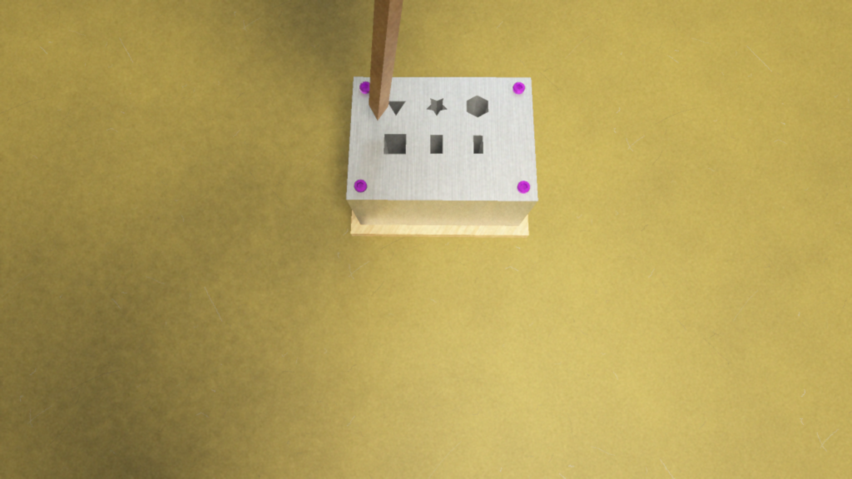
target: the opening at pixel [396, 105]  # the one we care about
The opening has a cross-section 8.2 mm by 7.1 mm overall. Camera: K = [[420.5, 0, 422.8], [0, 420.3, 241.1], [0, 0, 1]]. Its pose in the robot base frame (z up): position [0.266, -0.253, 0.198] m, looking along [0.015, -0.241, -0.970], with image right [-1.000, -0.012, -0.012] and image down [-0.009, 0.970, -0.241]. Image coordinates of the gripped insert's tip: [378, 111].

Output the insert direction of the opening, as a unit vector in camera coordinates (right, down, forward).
[0.01, 0.24, 0.97]

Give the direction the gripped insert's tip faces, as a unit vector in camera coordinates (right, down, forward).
[-0.16, 0.24, 0.96]

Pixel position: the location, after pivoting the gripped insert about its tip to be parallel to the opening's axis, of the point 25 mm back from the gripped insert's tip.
[369, 71]

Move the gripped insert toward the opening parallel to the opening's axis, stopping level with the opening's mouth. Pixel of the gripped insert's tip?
[380, 122]

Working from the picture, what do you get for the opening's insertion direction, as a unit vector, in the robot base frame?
[0.00, 0.00, -1.00]

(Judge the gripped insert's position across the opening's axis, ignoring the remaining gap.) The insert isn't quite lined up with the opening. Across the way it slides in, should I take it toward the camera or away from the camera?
away

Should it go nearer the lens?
No

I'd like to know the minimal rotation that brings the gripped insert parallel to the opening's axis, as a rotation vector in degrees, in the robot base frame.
[0, 10, 0]

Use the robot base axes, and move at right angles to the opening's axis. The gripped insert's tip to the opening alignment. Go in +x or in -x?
-x

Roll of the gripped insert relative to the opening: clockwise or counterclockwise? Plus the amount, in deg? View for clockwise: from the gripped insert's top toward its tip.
0°

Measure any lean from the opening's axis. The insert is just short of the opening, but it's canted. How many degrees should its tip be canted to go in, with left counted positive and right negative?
-10°

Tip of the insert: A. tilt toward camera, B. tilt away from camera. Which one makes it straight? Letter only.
A

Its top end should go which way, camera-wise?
Away from the camera.
